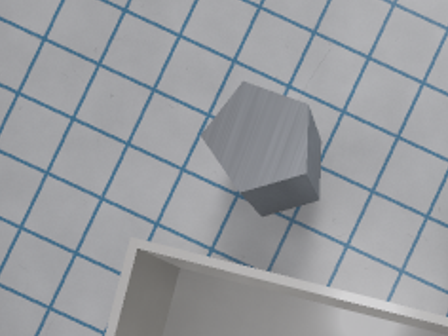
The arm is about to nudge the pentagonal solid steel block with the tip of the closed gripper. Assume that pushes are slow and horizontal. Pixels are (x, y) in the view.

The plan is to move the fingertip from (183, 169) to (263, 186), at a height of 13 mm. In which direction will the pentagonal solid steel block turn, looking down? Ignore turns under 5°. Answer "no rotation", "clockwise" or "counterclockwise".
counterclockwise
